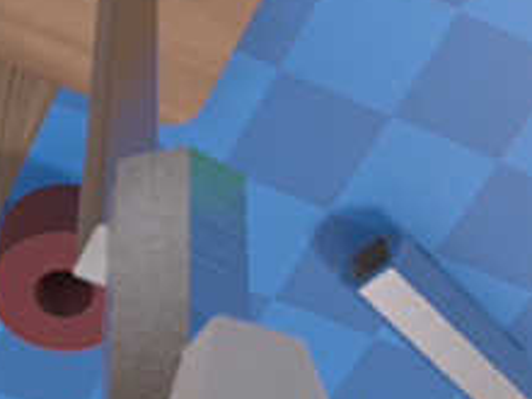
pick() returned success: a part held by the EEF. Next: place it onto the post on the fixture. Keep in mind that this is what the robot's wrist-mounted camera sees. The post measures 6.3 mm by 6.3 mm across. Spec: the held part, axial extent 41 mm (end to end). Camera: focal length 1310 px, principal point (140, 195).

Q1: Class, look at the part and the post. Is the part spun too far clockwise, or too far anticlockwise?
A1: clockwise

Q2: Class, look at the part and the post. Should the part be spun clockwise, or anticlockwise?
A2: anticlockwise

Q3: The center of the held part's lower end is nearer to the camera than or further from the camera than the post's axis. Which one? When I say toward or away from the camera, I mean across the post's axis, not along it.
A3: Nearer

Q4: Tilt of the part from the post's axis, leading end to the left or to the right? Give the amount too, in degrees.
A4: 1° right

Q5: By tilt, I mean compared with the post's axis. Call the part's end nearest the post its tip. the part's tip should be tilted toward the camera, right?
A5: no

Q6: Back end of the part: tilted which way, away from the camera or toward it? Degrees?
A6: Away from the camera, 19°

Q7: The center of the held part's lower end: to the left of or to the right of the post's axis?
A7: Right

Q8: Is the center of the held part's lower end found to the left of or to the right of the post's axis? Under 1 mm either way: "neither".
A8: Right

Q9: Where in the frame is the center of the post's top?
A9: (116, 260)

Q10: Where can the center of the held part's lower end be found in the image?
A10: (175, 187)

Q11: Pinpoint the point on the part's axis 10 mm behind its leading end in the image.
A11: (175, 280)

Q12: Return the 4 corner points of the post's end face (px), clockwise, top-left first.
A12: (98, 223), (161, 247), (133, 296), (72, 273)

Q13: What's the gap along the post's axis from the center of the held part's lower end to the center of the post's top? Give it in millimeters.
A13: 2.1 mm

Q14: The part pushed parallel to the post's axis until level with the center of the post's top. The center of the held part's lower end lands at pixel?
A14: (175, 174)

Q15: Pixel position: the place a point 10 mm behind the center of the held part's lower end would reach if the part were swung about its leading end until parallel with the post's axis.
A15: (177, 252)

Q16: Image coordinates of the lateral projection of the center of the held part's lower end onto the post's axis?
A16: (115, 273)
